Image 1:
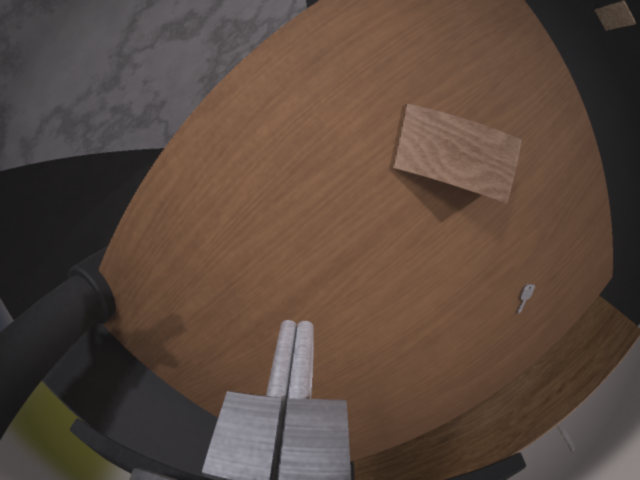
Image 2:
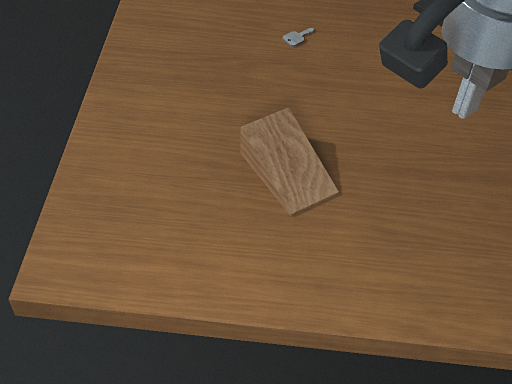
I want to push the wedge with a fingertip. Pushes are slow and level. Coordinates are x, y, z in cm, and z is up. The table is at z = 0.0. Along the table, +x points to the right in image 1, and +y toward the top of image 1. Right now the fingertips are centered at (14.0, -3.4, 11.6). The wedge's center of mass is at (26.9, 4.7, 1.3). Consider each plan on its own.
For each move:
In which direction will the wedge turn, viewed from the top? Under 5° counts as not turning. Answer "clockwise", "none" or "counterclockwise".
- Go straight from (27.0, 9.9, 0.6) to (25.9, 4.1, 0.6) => counterclockwise
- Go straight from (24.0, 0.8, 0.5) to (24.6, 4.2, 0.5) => clockwise
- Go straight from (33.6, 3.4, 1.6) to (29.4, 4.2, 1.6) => none
